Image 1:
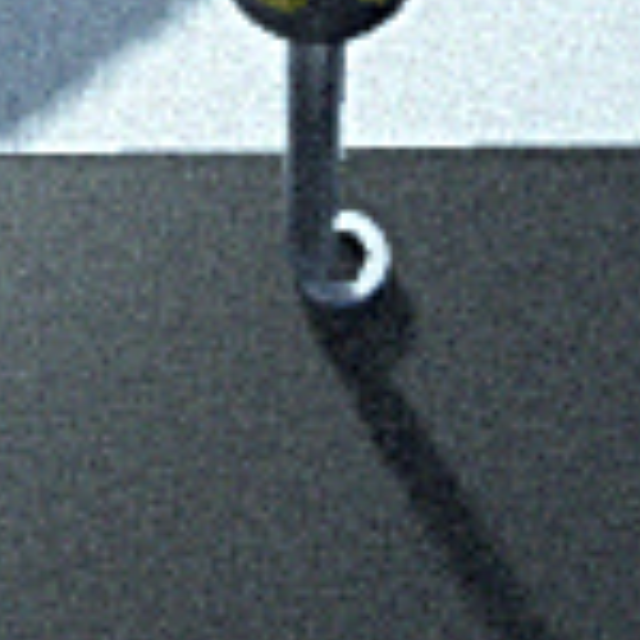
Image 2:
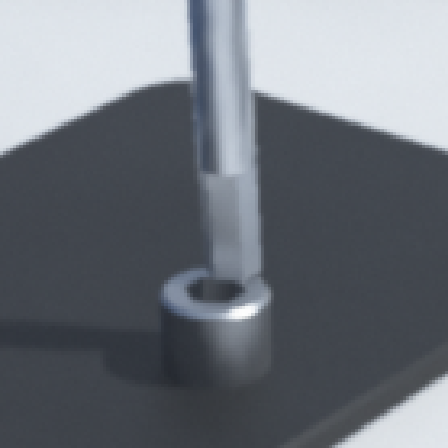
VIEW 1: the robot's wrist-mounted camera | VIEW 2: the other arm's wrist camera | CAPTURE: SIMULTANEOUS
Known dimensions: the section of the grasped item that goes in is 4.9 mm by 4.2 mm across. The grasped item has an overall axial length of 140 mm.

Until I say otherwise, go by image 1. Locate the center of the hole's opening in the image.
(342, 255)
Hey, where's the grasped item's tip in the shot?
(309, 260)
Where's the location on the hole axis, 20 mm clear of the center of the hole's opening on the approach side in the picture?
(340, 173)
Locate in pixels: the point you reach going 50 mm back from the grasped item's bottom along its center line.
(316, 49)
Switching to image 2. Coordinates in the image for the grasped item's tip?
(233, 272)
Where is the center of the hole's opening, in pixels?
(214, 289)
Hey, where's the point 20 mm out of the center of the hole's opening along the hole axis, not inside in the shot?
(210, 63)
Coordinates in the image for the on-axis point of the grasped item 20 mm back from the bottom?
(219, 48)
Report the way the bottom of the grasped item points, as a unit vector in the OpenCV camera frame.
[0.03, 0.82, 0.58]
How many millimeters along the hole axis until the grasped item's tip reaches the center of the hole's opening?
0.2 mm
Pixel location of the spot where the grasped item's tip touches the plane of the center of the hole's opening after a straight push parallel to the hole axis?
(233, 275)
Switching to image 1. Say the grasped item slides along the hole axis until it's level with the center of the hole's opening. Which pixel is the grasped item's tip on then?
(309, 261)
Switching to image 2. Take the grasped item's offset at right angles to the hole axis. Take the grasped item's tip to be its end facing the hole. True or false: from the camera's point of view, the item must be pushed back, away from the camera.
False
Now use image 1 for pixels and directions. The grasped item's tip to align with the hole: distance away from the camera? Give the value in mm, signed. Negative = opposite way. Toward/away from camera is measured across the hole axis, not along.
0.4
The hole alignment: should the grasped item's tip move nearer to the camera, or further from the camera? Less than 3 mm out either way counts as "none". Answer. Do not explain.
none
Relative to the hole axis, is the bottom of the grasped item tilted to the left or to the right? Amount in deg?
left, 1°
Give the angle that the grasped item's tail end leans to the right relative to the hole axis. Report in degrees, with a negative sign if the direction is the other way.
1
